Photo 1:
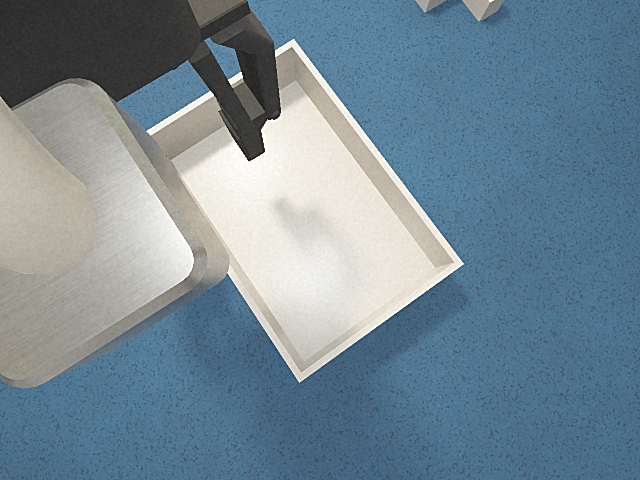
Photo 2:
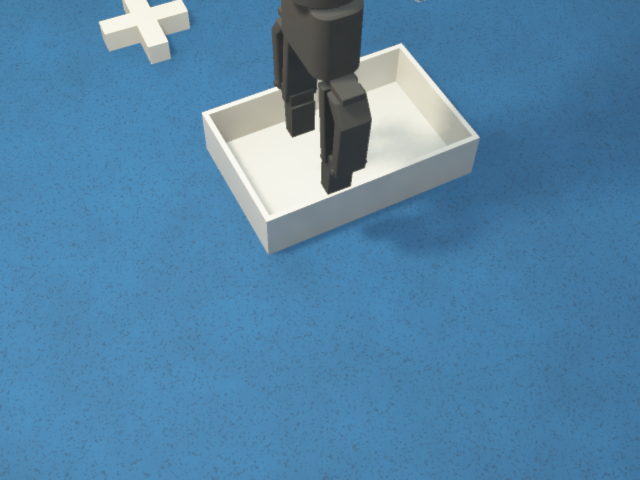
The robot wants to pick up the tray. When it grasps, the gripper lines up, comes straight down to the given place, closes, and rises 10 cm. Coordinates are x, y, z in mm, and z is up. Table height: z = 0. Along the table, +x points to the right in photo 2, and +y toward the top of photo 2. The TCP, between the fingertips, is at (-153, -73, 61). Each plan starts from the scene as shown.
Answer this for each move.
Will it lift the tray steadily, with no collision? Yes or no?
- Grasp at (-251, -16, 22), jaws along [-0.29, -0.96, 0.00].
No
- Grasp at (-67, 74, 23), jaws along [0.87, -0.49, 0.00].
No
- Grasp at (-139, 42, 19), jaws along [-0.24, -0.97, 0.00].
Yes
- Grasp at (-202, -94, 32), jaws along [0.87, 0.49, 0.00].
Yes
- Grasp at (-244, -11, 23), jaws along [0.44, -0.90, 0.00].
No
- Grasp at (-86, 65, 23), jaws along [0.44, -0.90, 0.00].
No
